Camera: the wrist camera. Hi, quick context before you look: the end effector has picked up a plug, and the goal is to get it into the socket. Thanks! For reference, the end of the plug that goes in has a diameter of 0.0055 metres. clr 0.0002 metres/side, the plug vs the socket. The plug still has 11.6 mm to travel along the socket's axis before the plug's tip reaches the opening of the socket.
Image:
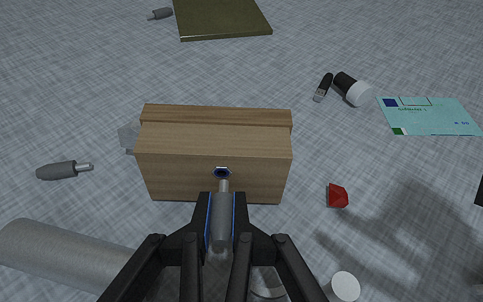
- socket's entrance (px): [221, 173]
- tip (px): [224, 181]
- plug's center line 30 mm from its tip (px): [221, 231]
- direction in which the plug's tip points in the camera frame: [0.00, -0.74, 0.67]
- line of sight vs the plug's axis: 53.9°
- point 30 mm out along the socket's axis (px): [218, 218]
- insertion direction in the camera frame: [0.01, -0.76, 0.65]
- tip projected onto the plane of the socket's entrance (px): [225, 164]
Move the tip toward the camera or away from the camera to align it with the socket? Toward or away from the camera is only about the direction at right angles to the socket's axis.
away
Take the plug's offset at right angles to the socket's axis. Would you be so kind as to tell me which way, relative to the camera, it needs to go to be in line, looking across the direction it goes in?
Away from the camera
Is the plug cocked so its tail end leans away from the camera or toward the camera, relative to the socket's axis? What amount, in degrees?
toward, 1.9°
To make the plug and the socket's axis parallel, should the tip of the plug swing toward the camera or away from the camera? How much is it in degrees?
toward, 1.9°
